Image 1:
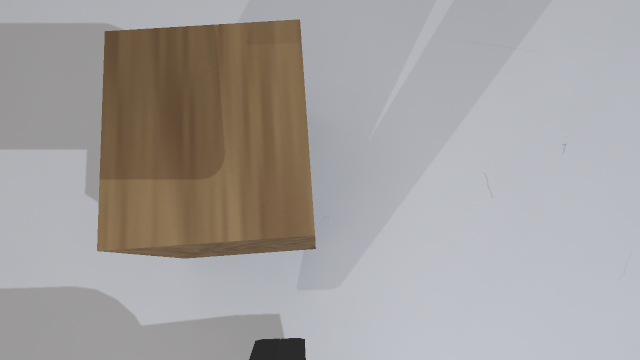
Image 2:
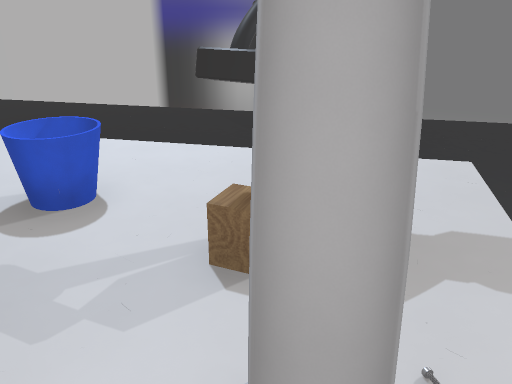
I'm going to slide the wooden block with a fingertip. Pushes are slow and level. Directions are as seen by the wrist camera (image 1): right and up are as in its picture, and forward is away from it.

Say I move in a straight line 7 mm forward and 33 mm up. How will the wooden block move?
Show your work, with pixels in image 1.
The push goes from (281, 348) to (285, 221).
In image 1, it goes mostly up.
The center of mass is at (231, 161). Projected to the push's height, it's at (241, 174).
The push's line passes right of the center of mass.
Pushing up, right of the center of mass, turns it counterclockwise.
Answer: It slides, and turns counterclockwise by about 5° (seen from above).

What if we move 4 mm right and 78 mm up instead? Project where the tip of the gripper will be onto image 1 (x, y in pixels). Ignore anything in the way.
(295, 55)
